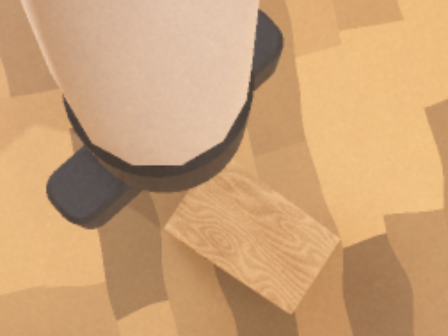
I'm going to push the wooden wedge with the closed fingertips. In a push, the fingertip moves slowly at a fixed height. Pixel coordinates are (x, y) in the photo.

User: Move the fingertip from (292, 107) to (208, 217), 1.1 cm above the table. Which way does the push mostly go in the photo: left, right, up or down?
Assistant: down

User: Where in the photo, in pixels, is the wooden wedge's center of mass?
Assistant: (236, 223)

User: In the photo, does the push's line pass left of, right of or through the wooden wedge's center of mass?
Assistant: Left of it

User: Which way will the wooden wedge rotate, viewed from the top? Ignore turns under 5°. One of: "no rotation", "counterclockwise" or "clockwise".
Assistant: counterclockwise
